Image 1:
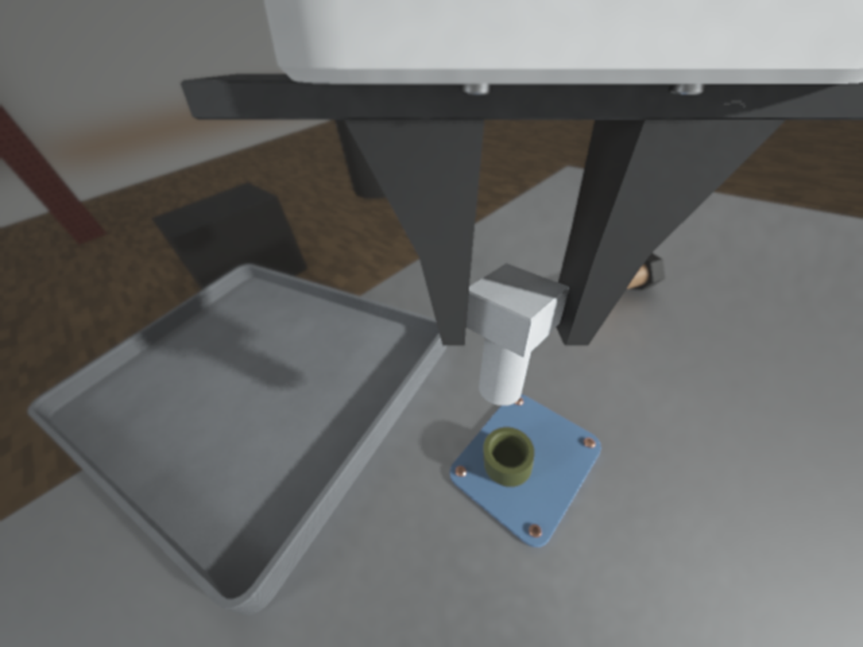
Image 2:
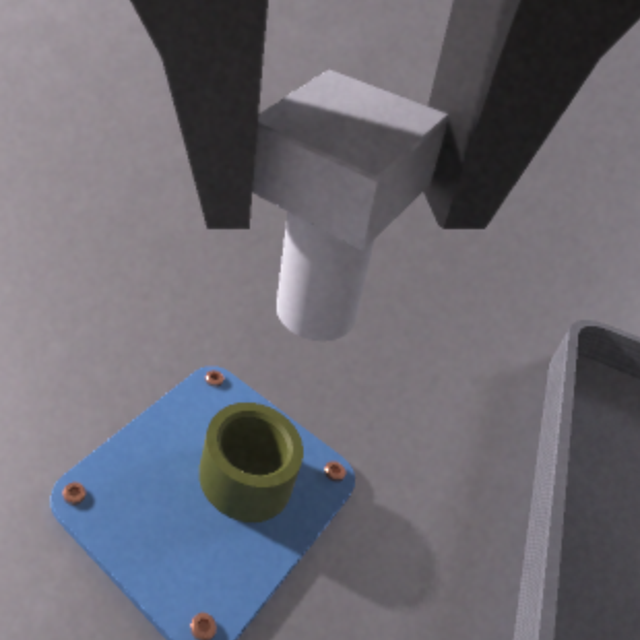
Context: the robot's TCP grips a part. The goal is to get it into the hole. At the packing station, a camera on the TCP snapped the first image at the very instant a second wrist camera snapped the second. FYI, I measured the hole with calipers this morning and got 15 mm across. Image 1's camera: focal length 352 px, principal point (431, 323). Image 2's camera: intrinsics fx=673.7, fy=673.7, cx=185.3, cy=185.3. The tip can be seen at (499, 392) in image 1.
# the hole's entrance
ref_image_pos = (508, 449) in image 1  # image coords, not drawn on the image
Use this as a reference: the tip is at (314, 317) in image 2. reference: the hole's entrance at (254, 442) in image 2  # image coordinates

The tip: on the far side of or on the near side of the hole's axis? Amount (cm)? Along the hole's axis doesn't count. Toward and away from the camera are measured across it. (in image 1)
0.05 cm to the far side

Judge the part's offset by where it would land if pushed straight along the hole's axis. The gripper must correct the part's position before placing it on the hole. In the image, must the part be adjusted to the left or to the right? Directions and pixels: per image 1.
To the right

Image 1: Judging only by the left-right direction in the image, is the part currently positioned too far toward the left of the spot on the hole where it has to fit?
Yes

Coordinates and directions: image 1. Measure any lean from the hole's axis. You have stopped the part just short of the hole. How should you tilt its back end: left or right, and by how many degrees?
Left, 6°

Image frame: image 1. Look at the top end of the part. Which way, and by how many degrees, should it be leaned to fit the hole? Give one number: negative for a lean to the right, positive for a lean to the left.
+6°

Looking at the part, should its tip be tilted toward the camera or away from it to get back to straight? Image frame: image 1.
away

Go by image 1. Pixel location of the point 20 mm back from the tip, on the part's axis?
(506, 351)

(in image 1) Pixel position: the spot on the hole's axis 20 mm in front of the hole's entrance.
(510, 424)

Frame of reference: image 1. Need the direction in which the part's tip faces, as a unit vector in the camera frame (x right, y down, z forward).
[0.00, 0.79, 0.61]

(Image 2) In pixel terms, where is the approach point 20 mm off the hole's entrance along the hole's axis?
(271, 380)

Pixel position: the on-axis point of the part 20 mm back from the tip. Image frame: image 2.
(328, 237)

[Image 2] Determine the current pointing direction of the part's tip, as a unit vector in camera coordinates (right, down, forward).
[0.00, 0.79, 0.61]

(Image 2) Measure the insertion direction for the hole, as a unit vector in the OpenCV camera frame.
[-0.12, 0.84, 0.54]

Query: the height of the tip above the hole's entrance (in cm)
3.94

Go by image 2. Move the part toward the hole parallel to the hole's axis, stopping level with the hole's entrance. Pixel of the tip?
(275, 448)

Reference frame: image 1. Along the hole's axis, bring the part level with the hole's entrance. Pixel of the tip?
(497, 446)
